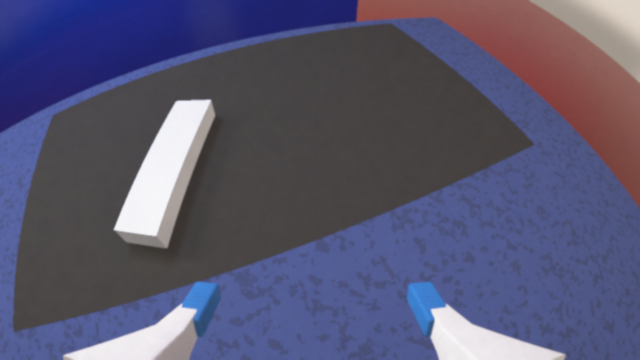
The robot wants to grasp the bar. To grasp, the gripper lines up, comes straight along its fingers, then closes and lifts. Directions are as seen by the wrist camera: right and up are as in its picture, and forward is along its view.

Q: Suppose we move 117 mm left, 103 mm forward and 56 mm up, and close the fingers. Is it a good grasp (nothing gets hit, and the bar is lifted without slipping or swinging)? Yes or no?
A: Yes

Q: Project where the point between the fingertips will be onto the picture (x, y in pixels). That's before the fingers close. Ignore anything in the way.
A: (162, 161)
